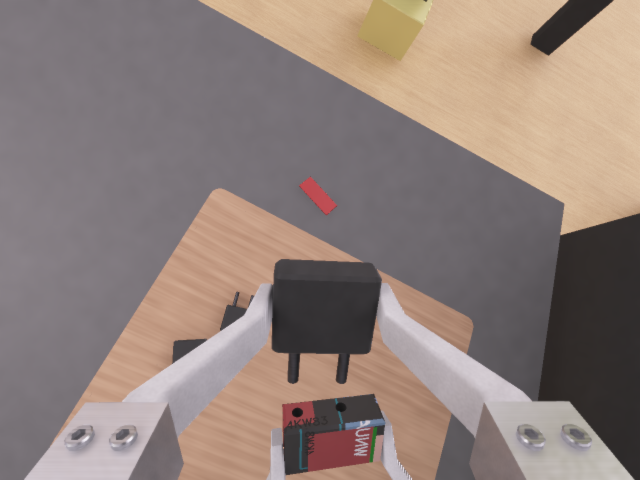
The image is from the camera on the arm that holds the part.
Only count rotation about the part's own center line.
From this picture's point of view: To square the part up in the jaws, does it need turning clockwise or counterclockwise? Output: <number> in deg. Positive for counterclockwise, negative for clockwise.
-4

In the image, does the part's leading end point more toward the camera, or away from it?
Away
